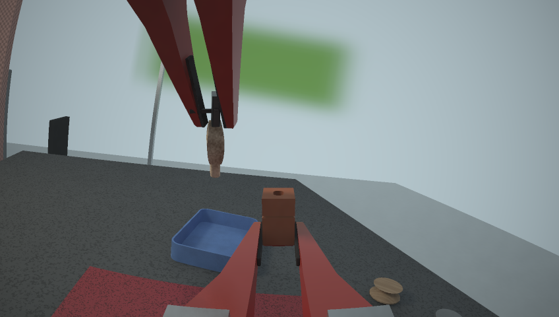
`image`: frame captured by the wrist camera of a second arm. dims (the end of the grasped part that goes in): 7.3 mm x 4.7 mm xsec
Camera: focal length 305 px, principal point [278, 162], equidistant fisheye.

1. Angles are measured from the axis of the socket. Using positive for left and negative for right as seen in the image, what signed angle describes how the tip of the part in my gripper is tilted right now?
3°
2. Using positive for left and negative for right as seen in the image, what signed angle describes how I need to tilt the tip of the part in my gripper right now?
-3°
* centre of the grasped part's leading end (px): [215, 174]
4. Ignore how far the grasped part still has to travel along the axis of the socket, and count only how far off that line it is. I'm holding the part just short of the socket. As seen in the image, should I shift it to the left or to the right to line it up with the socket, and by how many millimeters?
To the right, 30 mm
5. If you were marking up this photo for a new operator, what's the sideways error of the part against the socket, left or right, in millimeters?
Left, 30 mm
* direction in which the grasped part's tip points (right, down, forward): [-0.08, 0.91, 0.41]
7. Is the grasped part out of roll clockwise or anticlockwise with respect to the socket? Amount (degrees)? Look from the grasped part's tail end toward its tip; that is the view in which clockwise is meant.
Can't tell exactly from this view: probably between 9° anticlockwise and 40° anticlockwise. A closer look or another angle would help.
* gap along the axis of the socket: 9 mm
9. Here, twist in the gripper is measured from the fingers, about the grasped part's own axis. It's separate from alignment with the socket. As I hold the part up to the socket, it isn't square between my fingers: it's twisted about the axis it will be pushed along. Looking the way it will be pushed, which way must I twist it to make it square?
Clockwise
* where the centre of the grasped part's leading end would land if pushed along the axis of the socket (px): [216, 192]
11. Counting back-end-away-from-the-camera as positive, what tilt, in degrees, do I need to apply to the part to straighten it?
14 degrees
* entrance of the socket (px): [278, 193]
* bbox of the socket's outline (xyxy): [273, 190, 283, 195]
